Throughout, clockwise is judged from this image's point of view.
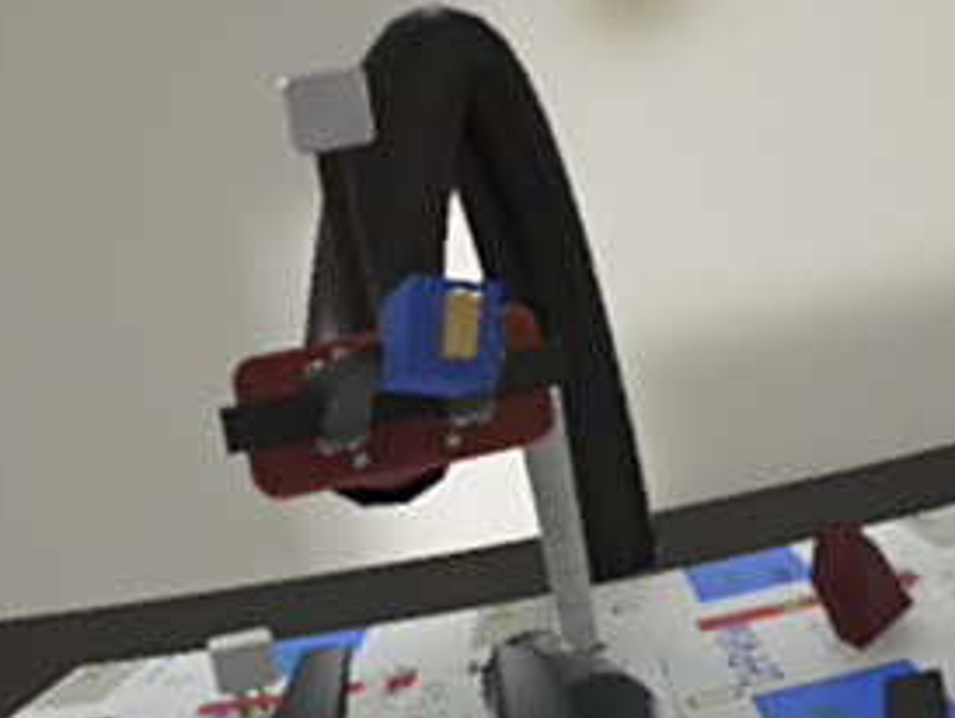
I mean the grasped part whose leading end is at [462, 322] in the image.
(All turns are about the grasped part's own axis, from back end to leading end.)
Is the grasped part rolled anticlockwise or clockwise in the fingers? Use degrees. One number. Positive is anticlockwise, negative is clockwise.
-17.0
